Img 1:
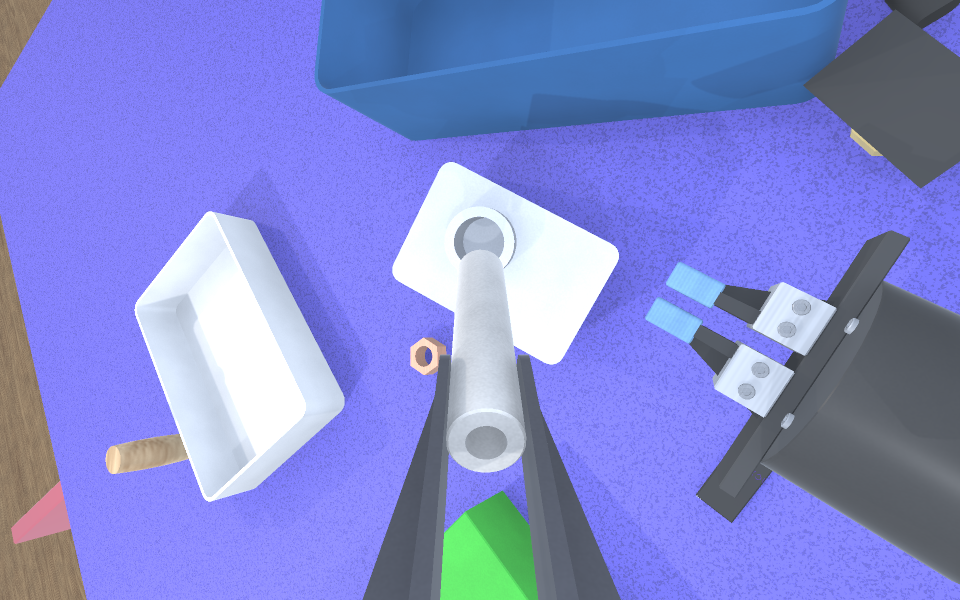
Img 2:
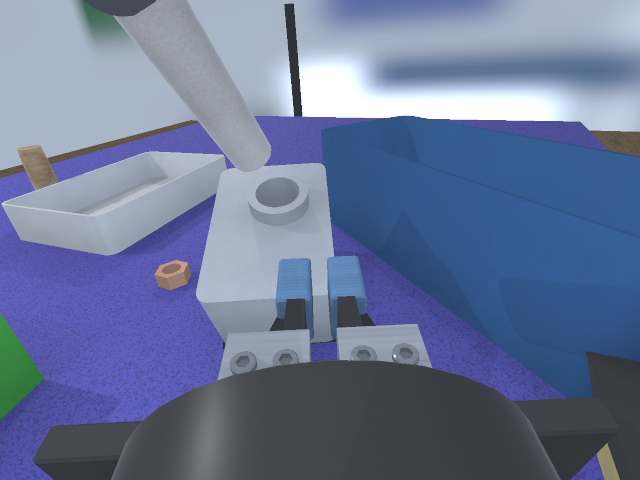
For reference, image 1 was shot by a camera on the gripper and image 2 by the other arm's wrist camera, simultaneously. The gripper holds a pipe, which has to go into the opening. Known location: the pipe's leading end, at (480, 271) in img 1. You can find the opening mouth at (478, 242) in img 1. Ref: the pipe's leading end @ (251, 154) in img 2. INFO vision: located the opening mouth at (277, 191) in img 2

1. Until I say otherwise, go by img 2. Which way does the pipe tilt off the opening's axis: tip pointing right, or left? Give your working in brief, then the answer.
Tip at (251, 154)
50 mm back along its center line: (180, 50)
If it were straight, that would be at (219, 16)
The difference has a component of 42.8 px left
At about 3.49 px/mm, that's 42.8 / 3.49 = 12.3 mm
Its tail end leans asin(12.3 / 50) = 14° that way, so its tip points right
=> right
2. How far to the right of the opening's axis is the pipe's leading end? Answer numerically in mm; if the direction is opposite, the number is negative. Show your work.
Tip at (251, 154), opening at (277, 191)
Gap along the axis ≈ 30.8 mm
Pushed straight in, it lands at (263, 206)
Its miss has a component of 16.3 px left
Scale that way ≈ 2.03 px/mm
Offset = 16.3 / 2.03 = 8.0 mm
=> -8.0
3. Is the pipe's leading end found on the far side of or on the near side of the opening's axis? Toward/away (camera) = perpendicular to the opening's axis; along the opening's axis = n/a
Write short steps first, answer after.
Tip at (251, 154), opening at (277, 191)
Gap along the axis ≈ 30.8 mm
Pushed straight in, it lands at (263, 206)
Its miss has a component of 12.3 px to the near side
Scale that way ≈ 1.38 px/mm
Offset = 12.3 / 1.38 = 8.9 mm
=> near side
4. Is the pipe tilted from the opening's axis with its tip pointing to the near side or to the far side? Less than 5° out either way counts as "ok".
far side
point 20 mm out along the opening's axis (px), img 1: (470, 243)
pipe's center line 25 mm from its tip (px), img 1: (481, 299)
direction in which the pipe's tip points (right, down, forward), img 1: [0.00, -0.41, 0.91]
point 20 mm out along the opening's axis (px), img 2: (271, 159)
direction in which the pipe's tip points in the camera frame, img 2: [0.22, 0.35, 0.91]
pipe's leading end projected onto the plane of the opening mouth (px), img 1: (492, 266)
